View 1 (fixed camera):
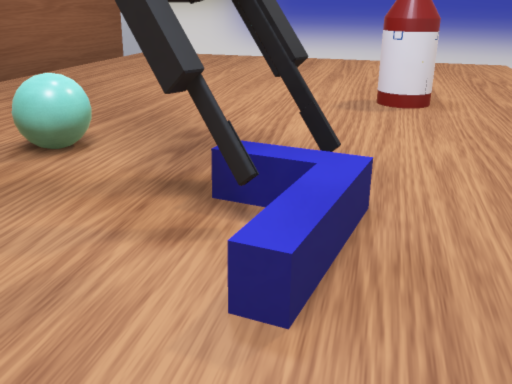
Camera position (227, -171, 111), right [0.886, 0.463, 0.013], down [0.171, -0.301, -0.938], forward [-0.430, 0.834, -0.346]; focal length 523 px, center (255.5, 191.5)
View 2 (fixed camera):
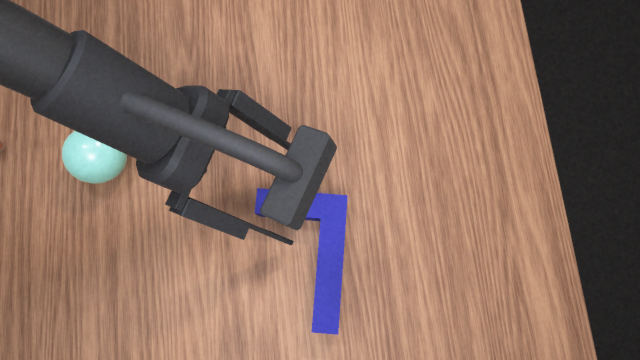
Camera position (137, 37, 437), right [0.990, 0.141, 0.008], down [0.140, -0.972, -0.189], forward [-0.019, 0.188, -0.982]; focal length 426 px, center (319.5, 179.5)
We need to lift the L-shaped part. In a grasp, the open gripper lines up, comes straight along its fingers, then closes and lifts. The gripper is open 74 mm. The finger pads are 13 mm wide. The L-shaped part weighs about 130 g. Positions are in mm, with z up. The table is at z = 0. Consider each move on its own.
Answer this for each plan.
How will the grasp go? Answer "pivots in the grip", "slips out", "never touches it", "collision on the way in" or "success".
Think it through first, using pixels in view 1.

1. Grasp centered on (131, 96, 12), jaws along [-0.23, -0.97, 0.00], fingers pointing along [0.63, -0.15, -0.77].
Open fingertips: (281, 202) and (355, 170)
Their height above the table: 12 mm
Way in: clear.
The fingers overlap it by 29 mm from their tips.
Width at the pads: 30 mm
Once gripped, the pads press on it head-on.
Weight: about 130 g
Center of mass: (297, 203)
The pads can hold that.
Answer: success

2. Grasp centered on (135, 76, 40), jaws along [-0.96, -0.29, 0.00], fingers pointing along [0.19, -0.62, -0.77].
Open fingertips: (247, 141) and (391, 150)
Their height above the table: 40 mm
Way in: clear.
Between the pads: nothing. They close 7 mm short of it.
Answer: never touches it
